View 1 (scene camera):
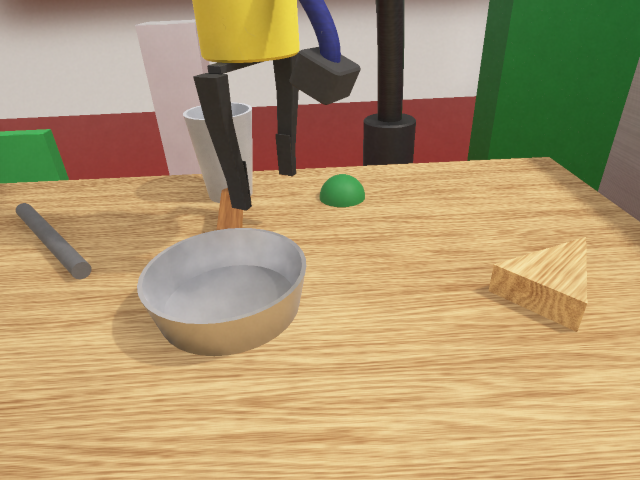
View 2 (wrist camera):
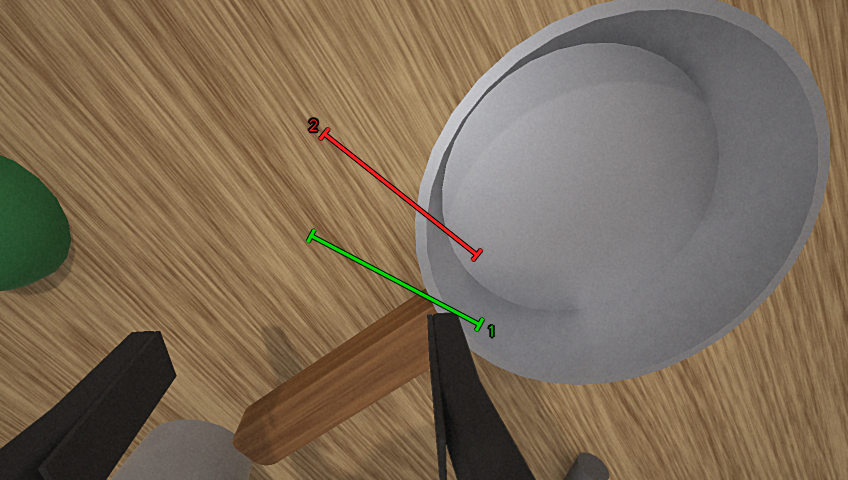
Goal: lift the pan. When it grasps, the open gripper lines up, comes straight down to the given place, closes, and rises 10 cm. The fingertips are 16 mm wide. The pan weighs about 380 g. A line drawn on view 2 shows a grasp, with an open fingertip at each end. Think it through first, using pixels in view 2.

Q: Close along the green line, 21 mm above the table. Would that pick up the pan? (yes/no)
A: Open fingertips: [311, 235] and [479, 324]
Way in: a finger hits the pan at [483, 355].
Answer: no
